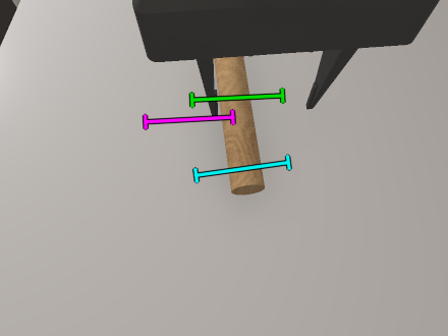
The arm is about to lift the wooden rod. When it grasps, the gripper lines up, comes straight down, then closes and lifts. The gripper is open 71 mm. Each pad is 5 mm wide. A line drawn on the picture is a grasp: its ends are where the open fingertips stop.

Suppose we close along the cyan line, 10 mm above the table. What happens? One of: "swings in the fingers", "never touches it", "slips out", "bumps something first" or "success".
success
